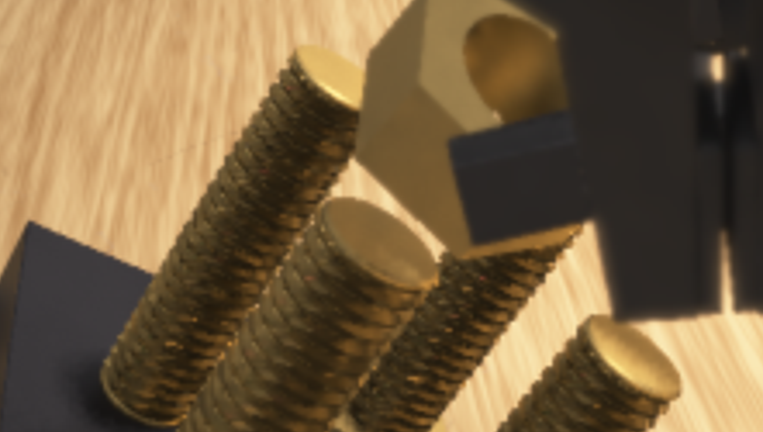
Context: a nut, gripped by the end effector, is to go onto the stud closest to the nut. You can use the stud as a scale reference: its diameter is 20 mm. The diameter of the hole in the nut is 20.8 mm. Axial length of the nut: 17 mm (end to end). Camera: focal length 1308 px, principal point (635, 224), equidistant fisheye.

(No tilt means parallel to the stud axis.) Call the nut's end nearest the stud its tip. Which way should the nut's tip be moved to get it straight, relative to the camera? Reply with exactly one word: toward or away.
toward

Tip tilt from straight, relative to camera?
24° away from the camera.

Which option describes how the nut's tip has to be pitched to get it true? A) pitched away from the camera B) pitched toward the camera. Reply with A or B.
B

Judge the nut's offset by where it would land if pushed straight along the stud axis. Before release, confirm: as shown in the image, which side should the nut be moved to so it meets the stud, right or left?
Left

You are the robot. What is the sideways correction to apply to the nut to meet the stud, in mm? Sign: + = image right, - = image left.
-2.0 mm

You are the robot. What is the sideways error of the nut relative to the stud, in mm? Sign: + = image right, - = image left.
+2.0 mm
